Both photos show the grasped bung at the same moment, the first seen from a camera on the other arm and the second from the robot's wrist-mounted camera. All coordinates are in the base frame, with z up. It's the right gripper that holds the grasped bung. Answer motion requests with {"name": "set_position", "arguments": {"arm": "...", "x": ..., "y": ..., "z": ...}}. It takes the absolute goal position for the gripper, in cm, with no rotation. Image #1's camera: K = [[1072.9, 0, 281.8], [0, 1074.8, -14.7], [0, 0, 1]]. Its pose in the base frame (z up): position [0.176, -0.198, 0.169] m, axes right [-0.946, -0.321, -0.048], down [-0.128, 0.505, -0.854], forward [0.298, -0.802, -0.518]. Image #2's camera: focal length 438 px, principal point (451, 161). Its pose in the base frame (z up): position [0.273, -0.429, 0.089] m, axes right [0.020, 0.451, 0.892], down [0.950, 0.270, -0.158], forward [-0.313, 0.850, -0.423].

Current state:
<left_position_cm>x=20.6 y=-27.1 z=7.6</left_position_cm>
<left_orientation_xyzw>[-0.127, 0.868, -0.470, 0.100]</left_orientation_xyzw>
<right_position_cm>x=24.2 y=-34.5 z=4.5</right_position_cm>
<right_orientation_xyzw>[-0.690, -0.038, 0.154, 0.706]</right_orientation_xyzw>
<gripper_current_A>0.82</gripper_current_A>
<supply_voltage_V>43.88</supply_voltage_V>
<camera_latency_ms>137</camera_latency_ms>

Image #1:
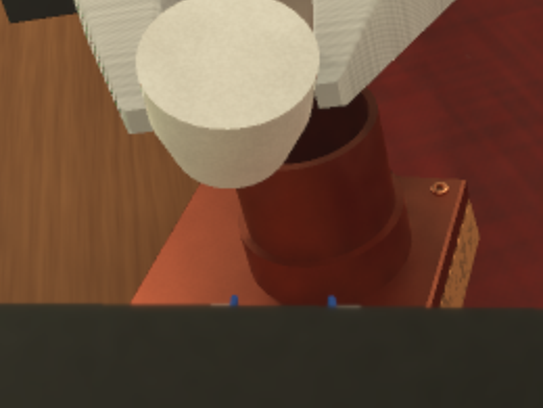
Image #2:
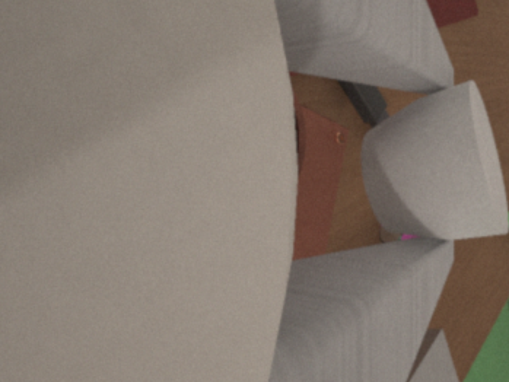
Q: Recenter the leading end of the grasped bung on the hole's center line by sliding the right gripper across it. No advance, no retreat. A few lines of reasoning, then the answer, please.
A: Now at x=24.2 y=-34.5 z=4.5
Move by x=-0.2 y=-2.8 z=0.0
x: 24.2 - 0.2 = 24.0
y: -34.5 - 2.8 = -37.3
z: 4.5 + 0.0 = 4.5
Final answer: {"name": "set_position", "arguments": {"arm": "right", "x": 24.0, "y": -37.3, "z": 4.5}}
